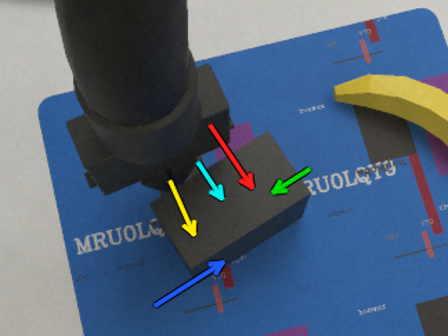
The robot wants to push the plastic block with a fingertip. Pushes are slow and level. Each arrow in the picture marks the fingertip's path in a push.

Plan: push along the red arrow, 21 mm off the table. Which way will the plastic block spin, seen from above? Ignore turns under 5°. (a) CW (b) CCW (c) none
a
